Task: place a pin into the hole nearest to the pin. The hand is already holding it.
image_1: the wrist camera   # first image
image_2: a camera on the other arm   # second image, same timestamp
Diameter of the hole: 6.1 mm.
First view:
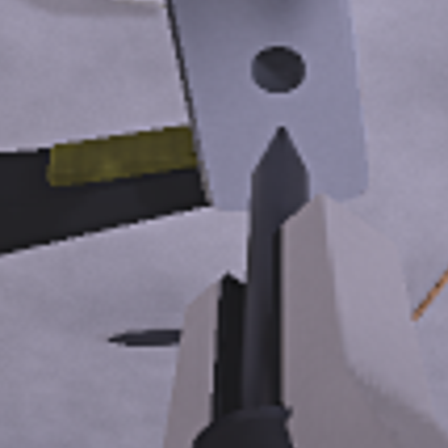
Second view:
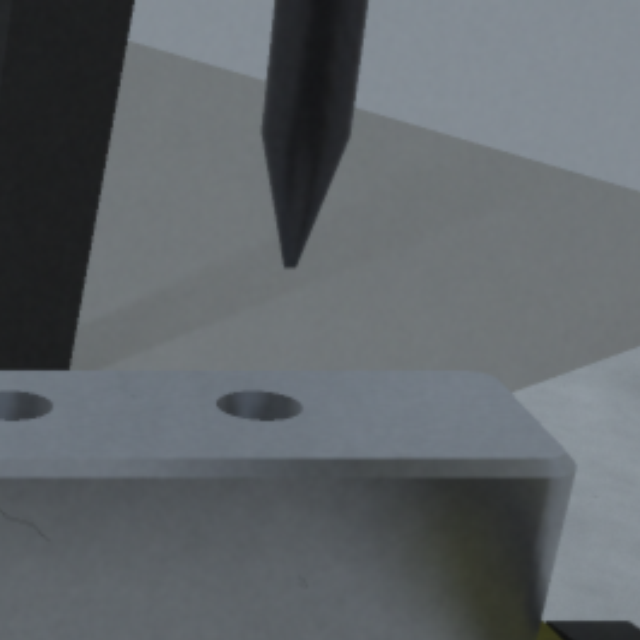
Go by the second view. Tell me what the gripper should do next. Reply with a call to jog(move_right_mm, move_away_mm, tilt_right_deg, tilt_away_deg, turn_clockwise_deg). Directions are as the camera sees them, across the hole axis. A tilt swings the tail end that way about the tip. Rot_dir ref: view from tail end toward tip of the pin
jog(-1.0, -0.6, 0, 0, 0)
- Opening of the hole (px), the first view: (278, 70)
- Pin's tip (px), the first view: (282, 129)
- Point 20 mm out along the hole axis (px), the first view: (274, 181)
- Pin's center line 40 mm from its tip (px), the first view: (275, 427)
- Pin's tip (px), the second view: (290, 267)
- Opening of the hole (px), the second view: (259, 405)
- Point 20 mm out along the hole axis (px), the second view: (292, 109)
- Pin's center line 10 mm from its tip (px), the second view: (308, 112)
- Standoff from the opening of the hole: 9.7 mm
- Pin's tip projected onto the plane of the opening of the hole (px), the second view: (274, 403)
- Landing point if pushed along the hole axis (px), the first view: (283, 78)
